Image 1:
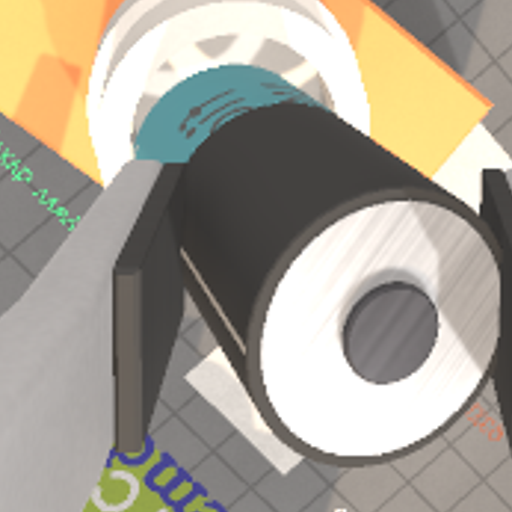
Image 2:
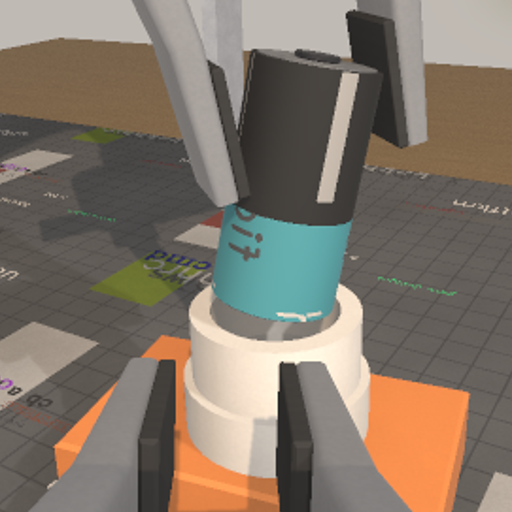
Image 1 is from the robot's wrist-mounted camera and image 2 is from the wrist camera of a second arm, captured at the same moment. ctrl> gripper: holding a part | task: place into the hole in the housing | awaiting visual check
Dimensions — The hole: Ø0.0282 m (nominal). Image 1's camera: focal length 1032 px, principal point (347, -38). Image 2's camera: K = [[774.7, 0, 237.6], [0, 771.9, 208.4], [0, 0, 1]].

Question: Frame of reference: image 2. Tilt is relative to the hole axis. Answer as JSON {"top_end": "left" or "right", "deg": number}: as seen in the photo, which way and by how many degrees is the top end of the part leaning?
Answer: {"top_end": "right", "deg": 11}

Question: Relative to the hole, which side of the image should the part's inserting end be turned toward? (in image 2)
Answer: Right

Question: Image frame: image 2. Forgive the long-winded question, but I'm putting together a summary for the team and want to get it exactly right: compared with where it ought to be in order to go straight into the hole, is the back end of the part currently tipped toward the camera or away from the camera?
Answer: Away

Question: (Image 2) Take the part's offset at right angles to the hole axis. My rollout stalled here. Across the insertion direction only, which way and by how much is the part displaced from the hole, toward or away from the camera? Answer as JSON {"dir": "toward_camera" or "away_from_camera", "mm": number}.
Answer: {"dir": "toward_camera", "mm": 2.4}

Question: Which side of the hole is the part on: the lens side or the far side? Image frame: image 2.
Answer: the lens side

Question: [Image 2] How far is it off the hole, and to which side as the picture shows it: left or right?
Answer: 0.6 mm to the left

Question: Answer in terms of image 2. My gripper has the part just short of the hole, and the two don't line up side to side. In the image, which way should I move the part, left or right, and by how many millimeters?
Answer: Right, 0.6 mm
